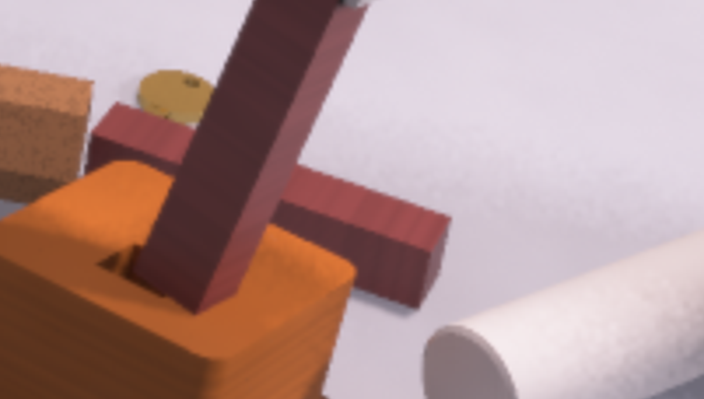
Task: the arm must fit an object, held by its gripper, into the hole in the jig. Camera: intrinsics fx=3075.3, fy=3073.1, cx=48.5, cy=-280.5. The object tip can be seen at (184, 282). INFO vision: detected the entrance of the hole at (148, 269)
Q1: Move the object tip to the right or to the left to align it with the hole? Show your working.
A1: Leading end at (184, 282), hole at (148, 269)
Gap along the axis ≈ 1.4 mm
Pushed straight in, it lands at (182, 289)
Its miss has a component of 37.9 px to the right
Scale that way ≈ 5.11 px/mm
Offset = 37.9 / 5.11 = 7.4 mm
Answer: Left
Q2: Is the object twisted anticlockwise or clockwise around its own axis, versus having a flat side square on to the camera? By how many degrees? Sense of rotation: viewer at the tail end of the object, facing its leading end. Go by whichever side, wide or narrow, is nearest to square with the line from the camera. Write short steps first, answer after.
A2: Across its leading end, its midline runs from (153, 260) to (215, 305)
Square to the camera, that would run from (148, 265) to (220, 300)
So it's rolled about 21° clockwise
Answer: 21° clockwise
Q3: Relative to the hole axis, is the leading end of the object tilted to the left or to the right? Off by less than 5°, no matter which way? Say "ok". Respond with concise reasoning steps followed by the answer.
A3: Leading end at (184, 282)
50 mm back along its center line: (280, 71)
If it were straight, that would be at (245, 52)
The difference has a component of 38.2 px to the right
At about 5.28 px/mm, that's 38.2 / 5.28 = 7.2 mm
Its tail end leans asin(7.2 / 50) = 8° that way, so its leading end points to the left
Answer: Left
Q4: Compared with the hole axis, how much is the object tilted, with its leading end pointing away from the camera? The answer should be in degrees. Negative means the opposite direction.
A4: 4
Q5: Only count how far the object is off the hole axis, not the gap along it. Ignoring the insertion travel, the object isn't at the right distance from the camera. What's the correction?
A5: Move it farther from the camera.
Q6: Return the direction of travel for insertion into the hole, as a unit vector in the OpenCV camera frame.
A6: [-0.22, 0.93, 0.28]
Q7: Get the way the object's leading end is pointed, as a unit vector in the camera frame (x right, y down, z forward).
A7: [-0.35, 0.87, 0.35]
